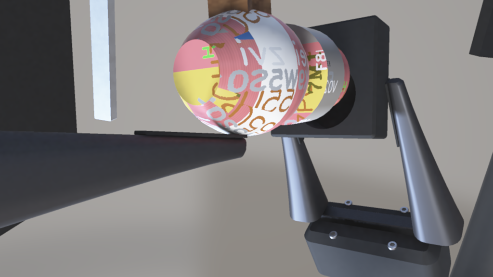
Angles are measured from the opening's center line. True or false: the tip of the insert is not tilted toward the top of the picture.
False
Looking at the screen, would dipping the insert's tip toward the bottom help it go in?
Yes
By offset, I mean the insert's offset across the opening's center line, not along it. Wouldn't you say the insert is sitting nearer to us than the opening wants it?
Yes
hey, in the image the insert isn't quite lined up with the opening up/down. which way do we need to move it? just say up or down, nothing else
down
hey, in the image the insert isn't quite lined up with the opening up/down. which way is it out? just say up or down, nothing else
up
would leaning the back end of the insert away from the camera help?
yes
